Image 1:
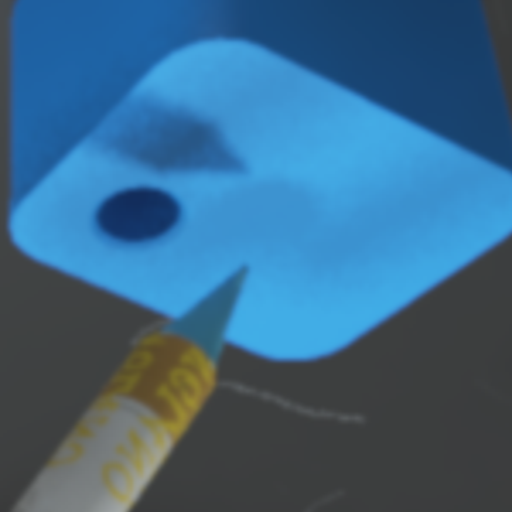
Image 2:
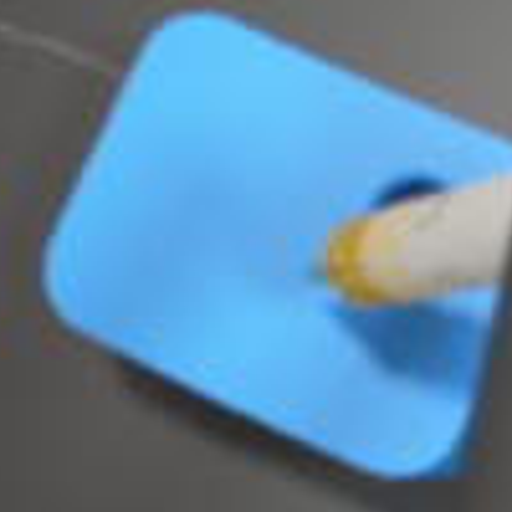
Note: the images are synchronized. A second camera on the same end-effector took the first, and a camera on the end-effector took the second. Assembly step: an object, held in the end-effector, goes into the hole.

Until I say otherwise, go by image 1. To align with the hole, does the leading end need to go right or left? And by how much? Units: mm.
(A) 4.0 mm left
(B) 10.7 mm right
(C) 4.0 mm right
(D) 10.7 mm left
D
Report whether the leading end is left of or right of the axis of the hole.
Right
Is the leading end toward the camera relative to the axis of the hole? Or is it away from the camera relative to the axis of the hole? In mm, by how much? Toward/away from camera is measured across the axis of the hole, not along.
3.7 mm toward
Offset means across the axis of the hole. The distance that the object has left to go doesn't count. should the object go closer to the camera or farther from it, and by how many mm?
farther from the camera, 3.7 mm
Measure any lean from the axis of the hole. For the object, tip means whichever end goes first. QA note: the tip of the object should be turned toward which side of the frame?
Left
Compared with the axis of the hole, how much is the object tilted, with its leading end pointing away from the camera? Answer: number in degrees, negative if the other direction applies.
+12
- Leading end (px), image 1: x=245, y=268
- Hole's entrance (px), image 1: x=138, y=219
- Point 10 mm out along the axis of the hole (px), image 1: x=142, y=287
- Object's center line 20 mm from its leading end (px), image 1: x=157, y=389
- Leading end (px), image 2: x=307, y=274
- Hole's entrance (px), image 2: x=416, y=222
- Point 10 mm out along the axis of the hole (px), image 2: x=401, y=209
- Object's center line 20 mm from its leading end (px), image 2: x=380, y=259
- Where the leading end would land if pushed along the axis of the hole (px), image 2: x=330, y=286
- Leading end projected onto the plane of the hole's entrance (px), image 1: x=237, y=185
